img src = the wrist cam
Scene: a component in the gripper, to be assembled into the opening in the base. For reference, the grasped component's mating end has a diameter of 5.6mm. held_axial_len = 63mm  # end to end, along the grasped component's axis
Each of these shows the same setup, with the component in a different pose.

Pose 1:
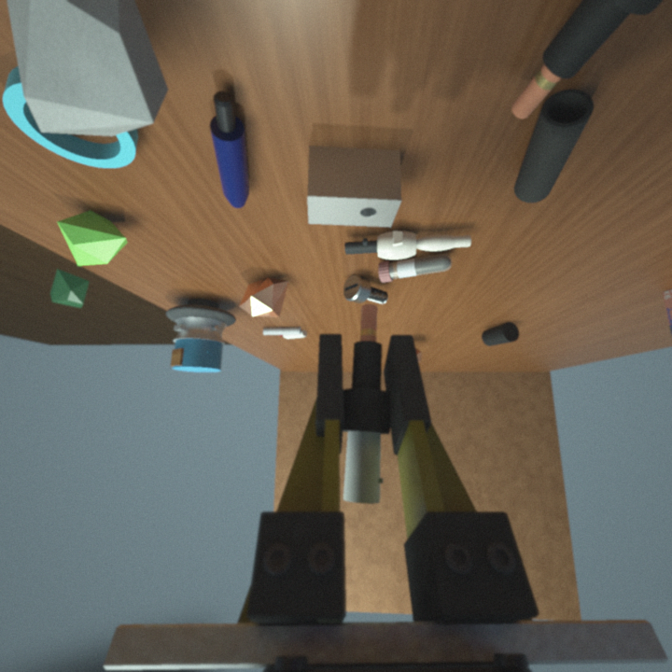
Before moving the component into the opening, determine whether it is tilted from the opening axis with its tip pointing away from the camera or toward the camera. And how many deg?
away, 6°
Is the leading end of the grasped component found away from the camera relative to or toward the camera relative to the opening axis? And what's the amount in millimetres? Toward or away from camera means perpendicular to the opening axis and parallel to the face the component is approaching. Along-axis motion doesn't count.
away, 1.5 mm
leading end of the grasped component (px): (369, 306)

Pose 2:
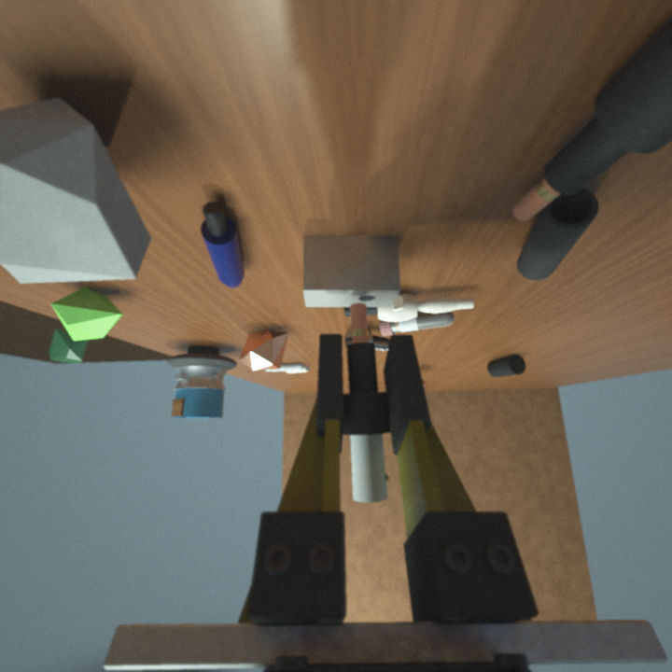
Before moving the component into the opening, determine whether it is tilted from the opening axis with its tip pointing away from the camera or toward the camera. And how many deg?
toward, 2°
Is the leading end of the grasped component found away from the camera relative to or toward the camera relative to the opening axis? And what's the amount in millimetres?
toward, 3.8 mm
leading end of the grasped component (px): (358, 305)

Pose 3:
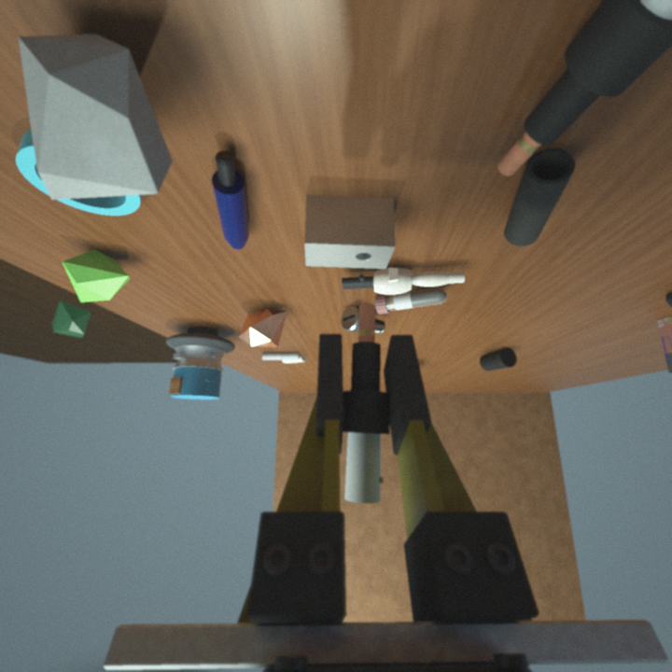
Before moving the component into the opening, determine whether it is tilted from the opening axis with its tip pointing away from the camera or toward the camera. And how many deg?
0°
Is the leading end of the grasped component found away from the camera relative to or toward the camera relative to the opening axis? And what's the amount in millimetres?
toward, 5.9 mm
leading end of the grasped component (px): (367, 306)

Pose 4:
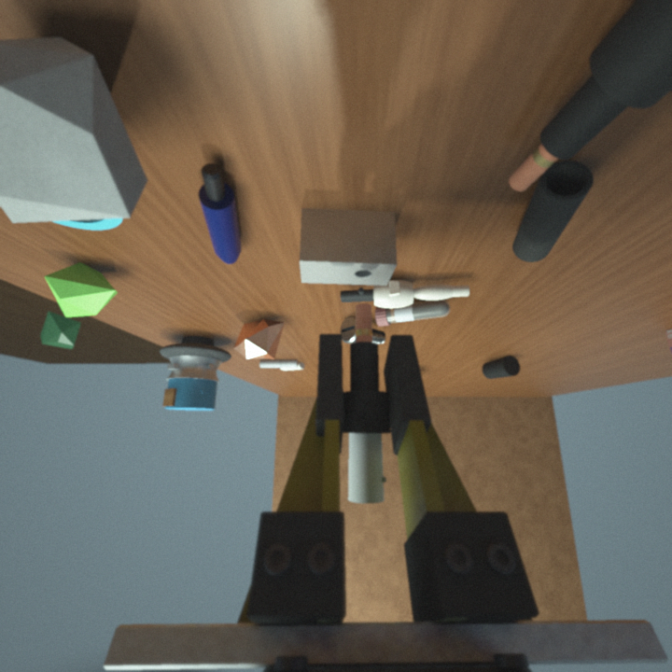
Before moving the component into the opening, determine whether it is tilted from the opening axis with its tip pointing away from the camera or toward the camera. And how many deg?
0°
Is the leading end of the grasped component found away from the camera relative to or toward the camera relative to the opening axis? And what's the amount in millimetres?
0.0 mm
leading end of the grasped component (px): (363, 306)

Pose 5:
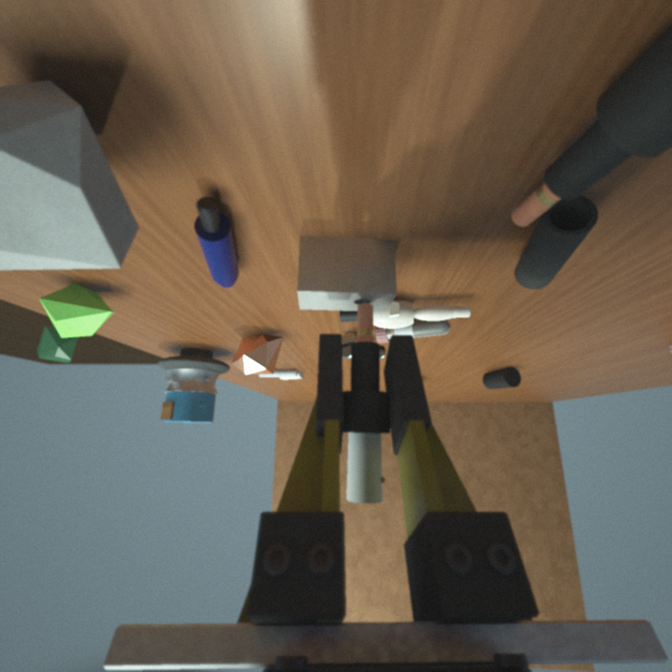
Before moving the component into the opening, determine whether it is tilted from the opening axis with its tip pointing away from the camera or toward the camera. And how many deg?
0°
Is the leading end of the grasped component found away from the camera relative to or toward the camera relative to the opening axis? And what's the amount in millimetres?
toward, 0.4 mm
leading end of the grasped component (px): (365, 306)

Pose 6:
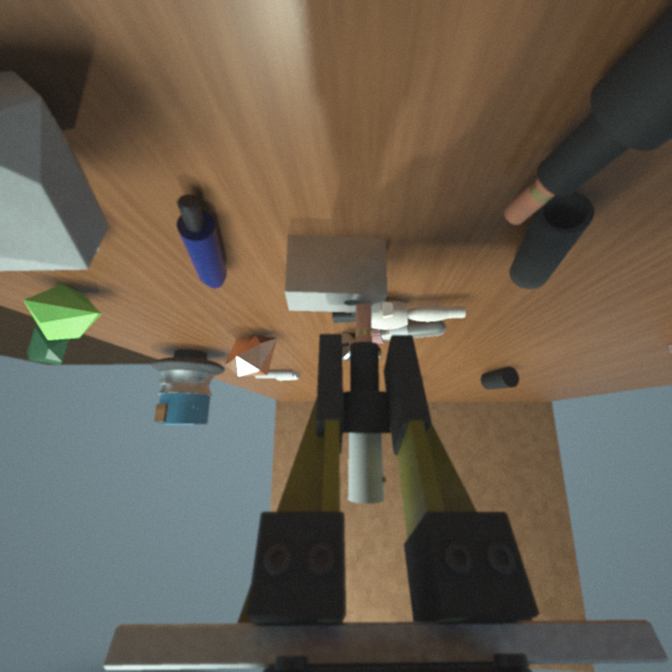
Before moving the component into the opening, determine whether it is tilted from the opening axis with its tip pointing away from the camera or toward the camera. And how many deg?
0°
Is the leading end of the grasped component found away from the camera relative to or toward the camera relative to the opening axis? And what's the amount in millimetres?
away, 2.7 mm
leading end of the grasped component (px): (363, 306)

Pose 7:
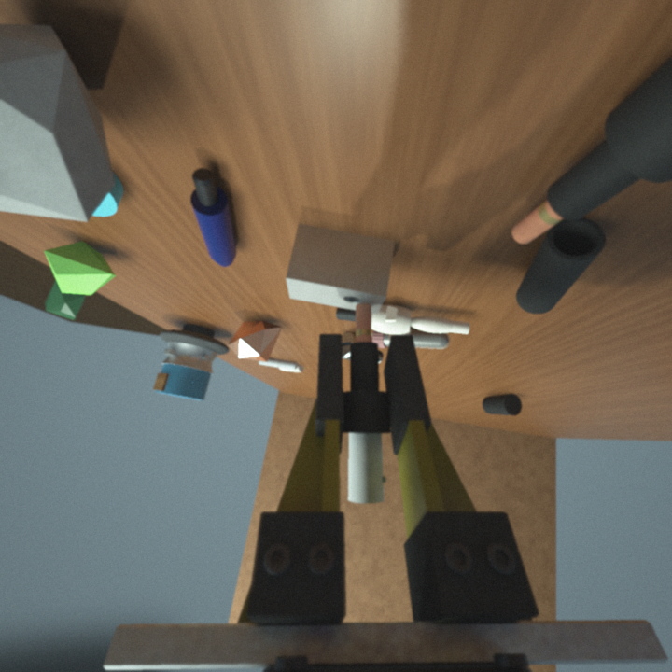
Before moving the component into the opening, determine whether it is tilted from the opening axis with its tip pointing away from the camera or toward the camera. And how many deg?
0°
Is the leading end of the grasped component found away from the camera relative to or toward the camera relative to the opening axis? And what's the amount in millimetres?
away, 2.5 mm
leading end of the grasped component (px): (363, 306)

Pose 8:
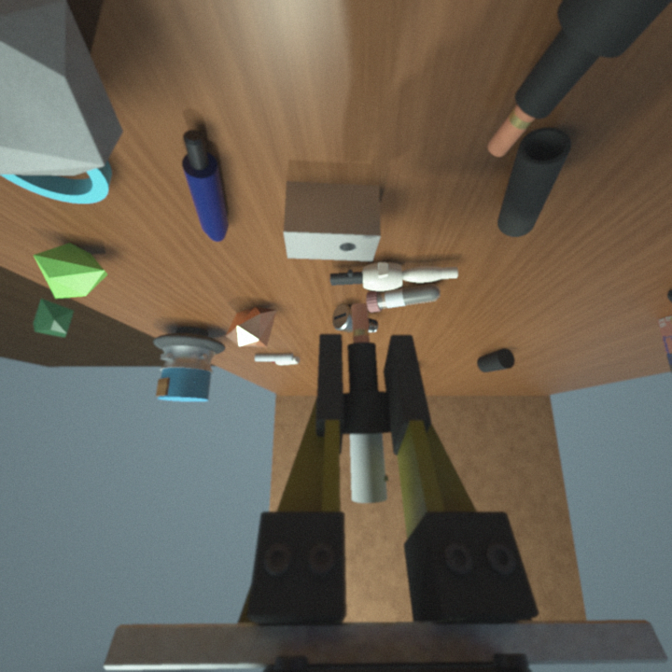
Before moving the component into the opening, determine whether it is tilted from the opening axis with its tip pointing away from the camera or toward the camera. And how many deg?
toward, 2°
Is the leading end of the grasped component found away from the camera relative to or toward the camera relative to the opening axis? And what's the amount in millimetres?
away, 1.8 mm
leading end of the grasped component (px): (359, 305)
